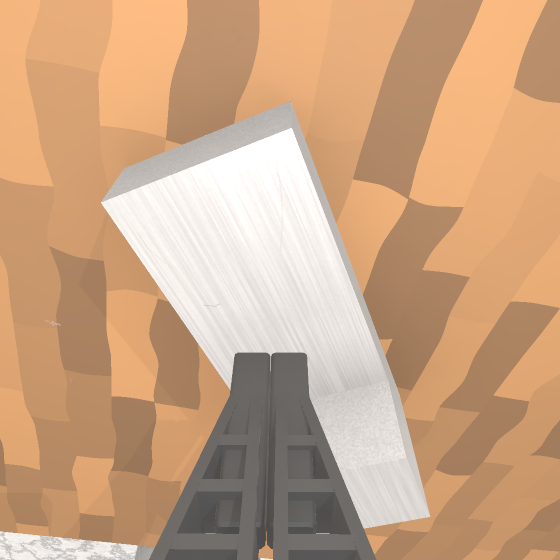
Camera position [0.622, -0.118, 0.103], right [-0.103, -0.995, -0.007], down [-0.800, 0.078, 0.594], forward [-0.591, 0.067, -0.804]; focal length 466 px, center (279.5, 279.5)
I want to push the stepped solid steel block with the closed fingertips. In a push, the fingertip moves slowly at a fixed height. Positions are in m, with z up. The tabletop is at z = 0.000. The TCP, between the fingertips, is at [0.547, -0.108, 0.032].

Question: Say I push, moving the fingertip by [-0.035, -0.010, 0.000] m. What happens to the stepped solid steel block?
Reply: It slides along with almost no turn.

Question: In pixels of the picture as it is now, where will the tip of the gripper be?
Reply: [324, 455]

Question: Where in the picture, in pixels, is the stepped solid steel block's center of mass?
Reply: [300, 361]

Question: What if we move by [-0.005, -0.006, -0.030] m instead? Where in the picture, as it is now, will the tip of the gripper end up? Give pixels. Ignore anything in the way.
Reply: [295, 296]

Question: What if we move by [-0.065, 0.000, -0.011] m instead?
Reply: [295, 480]
